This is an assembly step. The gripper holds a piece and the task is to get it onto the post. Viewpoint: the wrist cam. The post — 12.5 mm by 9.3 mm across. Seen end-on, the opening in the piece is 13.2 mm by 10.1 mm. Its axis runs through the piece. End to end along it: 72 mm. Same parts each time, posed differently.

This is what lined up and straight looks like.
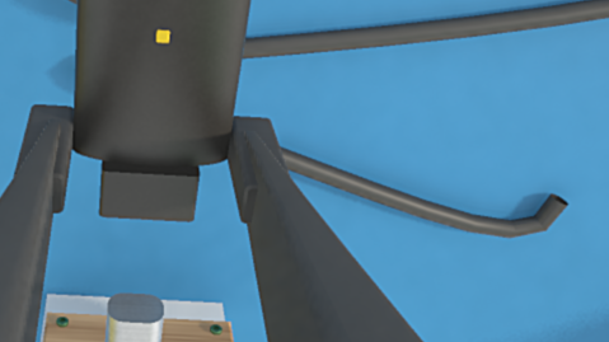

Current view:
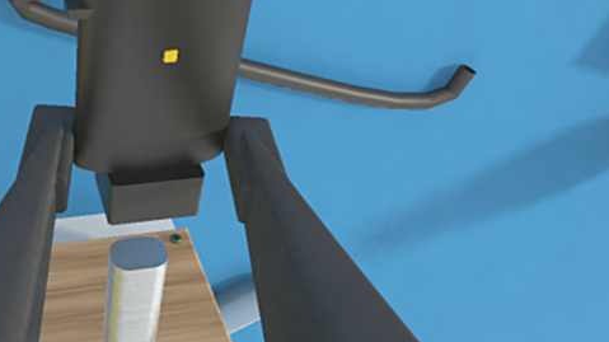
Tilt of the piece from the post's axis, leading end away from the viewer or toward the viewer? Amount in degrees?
0°

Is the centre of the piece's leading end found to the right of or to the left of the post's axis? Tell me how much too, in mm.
0 mm

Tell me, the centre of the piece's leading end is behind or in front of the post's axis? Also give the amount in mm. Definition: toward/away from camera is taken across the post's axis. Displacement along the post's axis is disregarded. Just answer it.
0 mm

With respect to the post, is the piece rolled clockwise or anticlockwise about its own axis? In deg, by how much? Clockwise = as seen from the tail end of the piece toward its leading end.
0°

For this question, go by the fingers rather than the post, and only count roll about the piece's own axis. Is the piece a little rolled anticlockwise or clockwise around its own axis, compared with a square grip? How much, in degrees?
14° anticlockwise

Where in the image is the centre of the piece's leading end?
x=145, y=194

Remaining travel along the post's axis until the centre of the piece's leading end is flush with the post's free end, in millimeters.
17 mm
